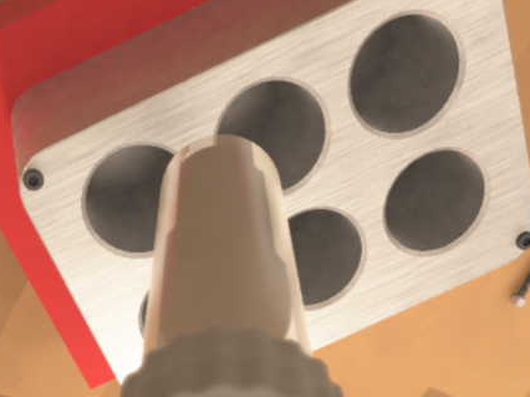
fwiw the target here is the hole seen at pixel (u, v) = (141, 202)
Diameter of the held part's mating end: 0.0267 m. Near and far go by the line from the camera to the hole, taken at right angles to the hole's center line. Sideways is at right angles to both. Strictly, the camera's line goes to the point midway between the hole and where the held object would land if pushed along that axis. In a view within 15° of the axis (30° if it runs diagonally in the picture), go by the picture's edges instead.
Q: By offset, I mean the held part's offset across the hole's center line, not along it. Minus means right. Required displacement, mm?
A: 18 mm
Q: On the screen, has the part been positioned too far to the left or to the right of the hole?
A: It has been positioned too far to the right.
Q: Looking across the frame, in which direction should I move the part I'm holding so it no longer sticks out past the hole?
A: To the left.
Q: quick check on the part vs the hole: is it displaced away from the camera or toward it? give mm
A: toward the camera, 6 mm
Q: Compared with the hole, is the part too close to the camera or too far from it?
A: Too close
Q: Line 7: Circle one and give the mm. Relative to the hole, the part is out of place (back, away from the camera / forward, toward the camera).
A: Forward, toward the camera, 6 mm
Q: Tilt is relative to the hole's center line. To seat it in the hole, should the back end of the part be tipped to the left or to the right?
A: right
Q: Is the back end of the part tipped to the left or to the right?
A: left
